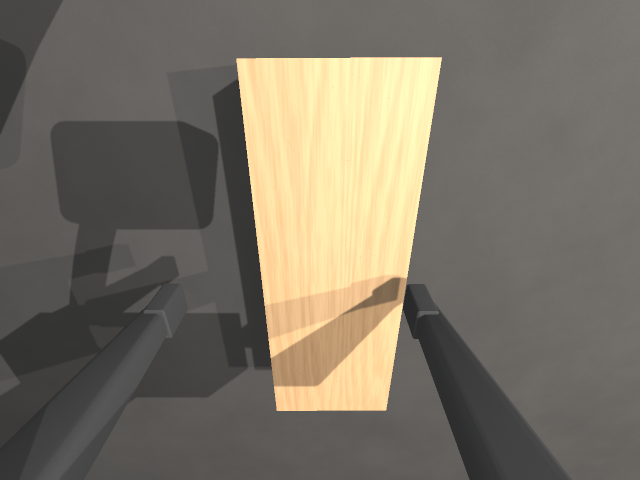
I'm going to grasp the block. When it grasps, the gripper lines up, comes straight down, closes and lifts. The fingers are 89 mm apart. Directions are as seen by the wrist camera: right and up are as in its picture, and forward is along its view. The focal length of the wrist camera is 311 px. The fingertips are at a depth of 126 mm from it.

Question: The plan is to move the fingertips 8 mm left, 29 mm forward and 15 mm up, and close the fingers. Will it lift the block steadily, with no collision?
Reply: No
